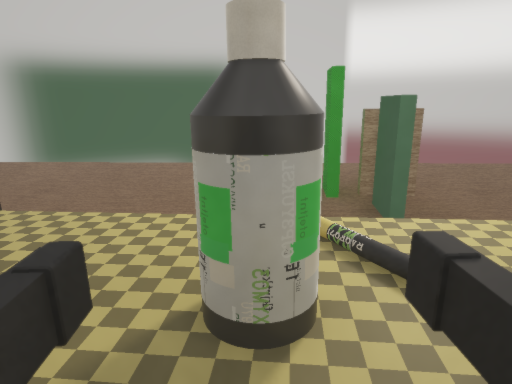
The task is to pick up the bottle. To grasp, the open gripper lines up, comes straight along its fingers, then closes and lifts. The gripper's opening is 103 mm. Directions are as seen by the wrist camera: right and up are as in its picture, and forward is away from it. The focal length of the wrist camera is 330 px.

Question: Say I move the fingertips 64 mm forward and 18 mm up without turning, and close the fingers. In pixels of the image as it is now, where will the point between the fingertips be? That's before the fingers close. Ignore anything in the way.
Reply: [253, 205]

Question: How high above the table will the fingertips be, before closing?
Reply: 67 mm

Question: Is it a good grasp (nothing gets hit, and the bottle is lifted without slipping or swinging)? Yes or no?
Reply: Yes

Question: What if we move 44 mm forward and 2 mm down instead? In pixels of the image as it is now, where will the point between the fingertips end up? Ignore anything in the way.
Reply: [251, 251]

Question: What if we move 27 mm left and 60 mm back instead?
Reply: [49, 372]
